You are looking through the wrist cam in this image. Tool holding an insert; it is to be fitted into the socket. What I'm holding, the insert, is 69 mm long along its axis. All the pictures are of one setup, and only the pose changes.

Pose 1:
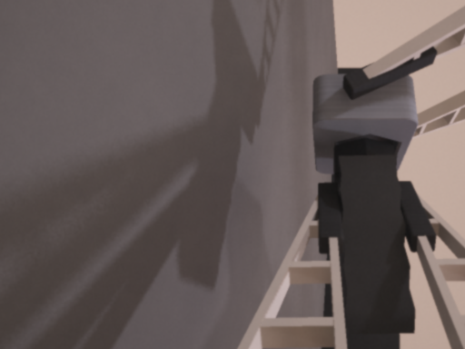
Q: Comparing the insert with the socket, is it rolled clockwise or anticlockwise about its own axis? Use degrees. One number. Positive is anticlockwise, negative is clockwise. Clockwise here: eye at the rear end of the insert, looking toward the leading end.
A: -1
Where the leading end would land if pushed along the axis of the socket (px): (362, 148)

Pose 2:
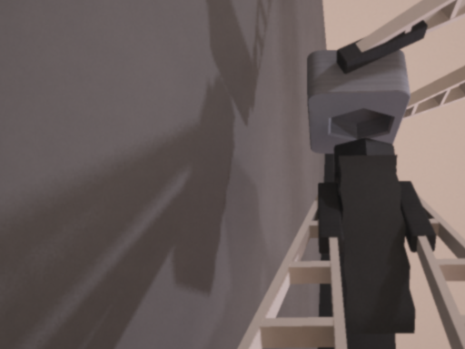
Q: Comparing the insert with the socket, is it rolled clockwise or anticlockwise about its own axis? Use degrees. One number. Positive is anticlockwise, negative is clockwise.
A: 0
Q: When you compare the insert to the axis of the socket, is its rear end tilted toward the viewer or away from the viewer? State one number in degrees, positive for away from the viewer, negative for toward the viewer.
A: 0
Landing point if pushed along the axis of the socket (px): (360, 126)

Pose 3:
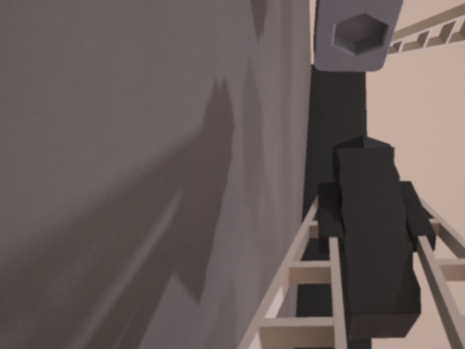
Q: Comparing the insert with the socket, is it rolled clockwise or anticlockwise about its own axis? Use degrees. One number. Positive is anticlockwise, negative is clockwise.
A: 4
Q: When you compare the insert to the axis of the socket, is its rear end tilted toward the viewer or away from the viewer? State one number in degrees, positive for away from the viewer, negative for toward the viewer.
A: -9
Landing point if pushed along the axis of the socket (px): (350, 36)

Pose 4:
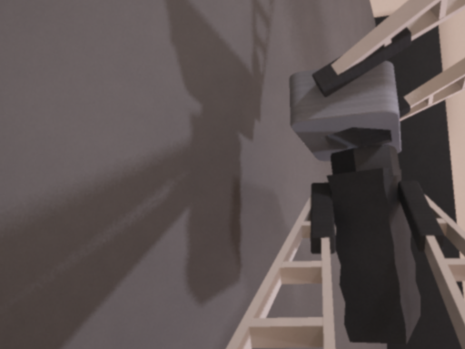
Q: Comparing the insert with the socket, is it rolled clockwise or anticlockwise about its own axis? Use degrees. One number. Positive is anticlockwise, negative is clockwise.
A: 12
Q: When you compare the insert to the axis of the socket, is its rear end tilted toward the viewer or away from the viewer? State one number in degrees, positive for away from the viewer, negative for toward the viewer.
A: 11
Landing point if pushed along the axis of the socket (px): (362, 139)
